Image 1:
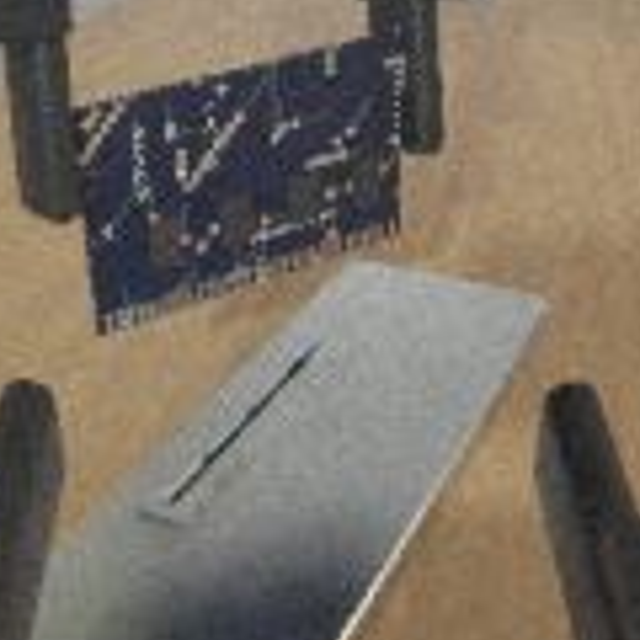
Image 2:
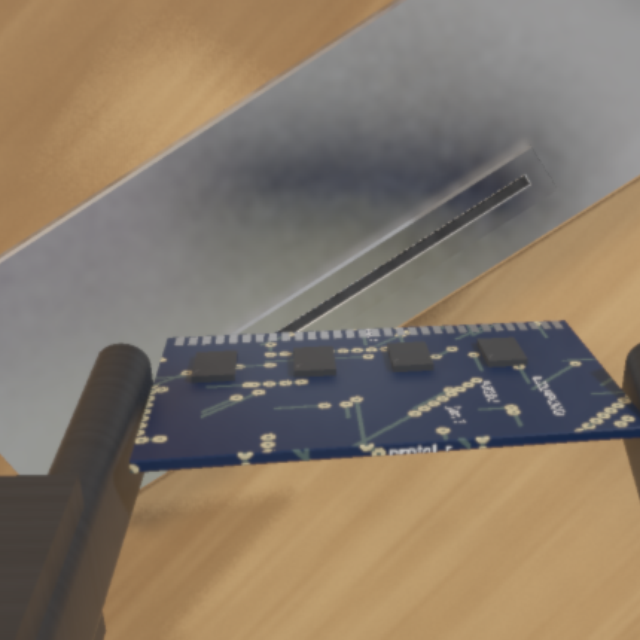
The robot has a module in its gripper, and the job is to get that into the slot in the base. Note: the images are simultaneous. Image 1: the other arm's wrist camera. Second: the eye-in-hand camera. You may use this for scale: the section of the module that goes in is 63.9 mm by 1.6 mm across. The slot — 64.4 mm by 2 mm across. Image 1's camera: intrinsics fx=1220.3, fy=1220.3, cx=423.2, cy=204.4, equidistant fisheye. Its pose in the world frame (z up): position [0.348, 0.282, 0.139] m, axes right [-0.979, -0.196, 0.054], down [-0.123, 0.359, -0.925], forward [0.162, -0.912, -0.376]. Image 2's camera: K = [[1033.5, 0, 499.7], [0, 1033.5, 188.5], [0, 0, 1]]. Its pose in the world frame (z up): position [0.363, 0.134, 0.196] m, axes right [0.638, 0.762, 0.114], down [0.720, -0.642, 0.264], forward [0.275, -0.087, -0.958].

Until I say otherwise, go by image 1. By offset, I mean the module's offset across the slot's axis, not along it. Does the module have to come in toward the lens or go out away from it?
in
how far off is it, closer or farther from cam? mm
farther, 1.1 mm
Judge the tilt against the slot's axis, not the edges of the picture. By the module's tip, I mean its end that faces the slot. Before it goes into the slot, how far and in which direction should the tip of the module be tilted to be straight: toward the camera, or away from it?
6° toward the camera
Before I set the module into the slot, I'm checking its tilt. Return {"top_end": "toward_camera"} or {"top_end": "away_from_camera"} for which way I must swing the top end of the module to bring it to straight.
{"top_end": "away_from_camera"}
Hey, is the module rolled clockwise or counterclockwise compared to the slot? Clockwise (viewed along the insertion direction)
Clockwise
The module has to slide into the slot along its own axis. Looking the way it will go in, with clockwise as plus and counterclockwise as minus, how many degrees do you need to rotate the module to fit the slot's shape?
-34°
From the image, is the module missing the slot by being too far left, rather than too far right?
No
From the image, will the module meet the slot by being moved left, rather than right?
Yes
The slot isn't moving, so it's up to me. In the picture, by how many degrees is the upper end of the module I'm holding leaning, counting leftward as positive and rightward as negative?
3°
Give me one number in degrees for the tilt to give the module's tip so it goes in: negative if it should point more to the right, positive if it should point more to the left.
+3°
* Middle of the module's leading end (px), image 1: [256, 281]
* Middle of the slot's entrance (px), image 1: [250, 415]
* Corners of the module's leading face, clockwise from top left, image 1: [102, 330], [389, 233], [394, 237], [106, 335]
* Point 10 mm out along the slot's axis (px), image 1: [250, 371]
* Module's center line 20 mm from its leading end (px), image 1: [251, 185]
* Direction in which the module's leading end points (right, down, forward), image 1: [-0.02, 0.88, 0.47]
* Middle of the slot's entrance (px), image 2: [383, 271]
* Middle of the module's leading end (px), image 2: [374, 332]
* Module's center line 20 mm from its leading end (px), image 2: [386, 379]
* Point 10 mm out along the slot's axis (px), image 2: [383, 290]
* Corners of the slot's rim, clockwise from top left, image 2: [241, 354], [521, 177], [527, 186], [247, 362]
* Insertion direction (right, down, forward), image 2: [-0.11, -0.26, 0.96]
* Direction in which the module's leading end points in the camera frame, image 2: [-0.20, -0.20, 0.96]
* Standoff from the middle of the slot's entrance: 28.6 mm
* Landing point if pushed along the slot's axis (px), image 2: [374, 272]
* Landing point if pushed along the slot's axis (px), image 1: [257, 412]
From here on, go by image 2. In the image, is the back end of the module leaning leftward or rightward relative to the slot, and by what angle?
Rightward, 5°
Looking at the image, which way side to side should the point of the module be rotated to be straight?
Right
